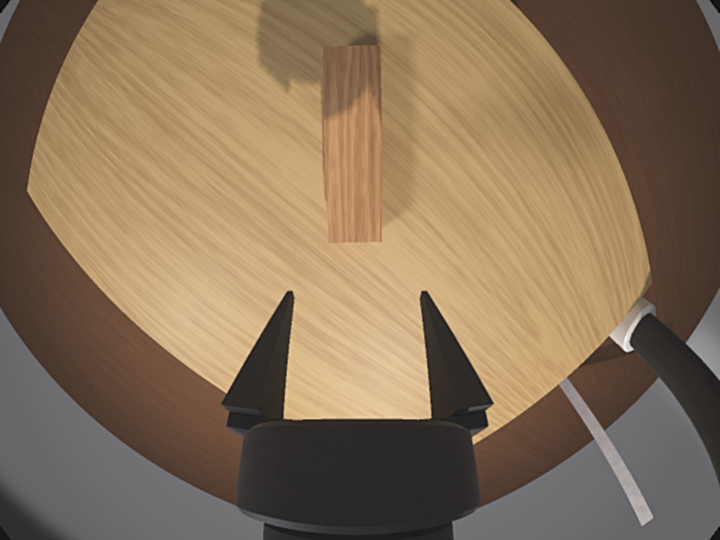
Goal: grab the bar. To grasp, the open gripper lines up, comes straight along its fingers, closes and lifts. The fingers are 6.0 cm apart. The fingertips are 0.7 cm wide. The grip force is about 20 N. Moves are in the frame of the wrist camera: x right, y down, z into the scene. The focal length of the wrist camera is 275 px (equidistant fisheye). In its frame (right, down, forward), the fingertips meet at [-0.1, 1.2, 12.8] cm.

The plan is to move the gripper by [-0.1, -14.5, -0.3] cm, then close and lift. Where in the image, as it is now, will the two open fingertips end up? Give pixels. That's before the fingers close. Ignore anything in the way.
[306, 46] and [406, 46]

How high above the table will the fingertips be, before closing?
5.6 cm

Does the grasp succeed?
No

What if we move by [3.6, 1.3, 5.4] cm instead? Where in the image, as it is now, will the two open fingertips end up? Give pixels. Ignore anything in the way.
[367, 307] and [453, 305]

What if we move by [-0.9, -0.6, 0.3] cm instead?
[276, 281] and [400, 281]
